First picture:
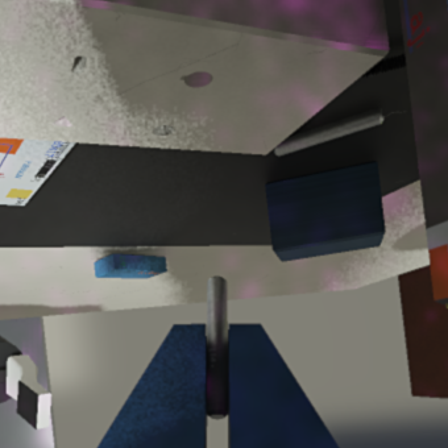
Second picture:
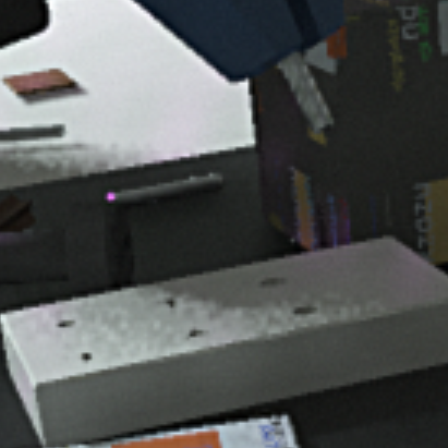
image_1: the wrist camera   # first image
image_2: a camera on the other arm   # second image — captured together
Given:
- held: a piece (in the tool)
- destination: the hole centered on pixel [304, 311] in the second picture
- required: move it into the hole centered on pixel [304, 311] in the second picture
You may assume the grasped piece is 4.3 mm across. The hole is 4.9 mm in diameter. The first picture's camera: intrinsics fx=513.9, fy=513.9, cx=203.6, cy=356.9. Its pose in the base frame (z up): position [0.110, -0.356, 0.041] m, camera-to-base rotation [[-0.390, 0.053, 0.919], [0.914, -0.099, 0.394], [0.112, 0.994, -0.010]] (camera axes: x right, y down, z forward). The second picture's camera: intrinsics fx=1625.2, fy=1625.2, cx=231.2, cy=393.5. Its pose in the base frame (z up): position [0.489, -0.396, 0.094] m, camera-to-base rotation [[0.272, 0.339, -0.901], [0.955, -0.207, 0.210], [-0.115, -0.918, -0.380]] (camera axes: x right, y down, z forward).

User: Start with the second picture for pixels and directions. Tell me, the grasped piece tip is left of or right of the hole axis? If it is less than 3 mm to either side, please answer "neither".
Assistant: Right

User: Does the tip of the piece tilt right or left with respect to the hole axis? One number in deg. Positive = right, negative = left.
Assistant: +20

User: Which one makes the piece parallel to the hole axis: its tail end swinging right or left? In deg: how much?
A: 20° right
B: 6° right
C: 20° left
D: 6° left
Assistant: A

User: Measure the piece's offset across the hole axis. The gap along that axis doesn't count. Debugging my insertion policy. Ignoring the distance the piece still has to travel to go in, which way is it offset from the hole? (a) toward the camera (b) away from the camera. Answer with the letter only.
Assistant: b

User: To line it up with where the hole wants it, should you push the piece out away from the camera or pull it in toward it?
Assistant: Pull in

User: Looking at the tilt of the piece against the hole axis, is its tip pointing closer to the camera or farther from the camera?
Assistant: Closer

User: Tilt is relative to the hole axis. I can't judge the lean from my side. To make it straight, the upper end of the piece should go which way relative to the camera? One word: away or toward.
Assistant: toward

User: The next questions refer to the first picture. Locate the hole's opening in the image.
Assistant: (163, 130)

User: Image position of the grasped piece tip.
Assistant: (217, 279)

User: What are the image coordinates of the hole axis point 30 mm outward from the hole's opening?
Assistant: (179, 269)

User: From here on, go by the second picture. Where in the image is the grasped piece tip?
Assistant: (325, 131)

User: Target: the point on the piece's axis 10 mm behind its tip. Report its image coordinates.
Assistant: (300, 81)

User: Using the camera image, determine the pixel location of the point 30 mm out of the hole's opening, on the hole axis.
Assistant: (288, 155)

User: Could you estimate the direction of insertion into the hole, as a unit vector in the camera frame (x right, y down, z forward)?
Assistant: [0.12, 0.92, 0.38]

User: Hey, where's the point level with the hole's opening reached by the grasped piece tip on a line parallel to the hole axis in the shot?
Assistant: (341, 300)

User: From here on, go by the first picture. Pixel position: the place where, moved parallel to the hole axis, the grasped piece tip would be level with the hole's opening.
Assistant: (200, 129)

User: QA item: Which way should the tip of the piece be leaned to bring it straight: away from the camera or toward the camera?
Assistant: The tip should be leaned 25° toward the camera.

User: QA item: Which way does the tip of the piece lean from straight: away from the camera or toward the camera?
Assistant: The tip leans 25° away from the camera.

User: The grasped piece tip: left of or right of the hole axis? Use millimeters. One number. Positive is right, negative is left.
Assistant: +7.9
